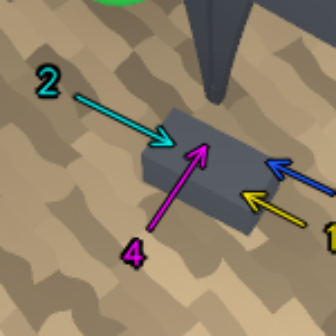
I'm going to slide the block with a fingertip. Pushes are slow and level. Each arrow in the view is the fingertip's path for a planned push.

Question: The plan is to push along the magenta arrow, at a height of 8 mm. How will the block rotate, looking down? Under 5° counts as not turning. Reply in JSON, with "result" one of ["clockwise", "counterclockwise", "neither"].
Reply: {"result": "clockwise"}
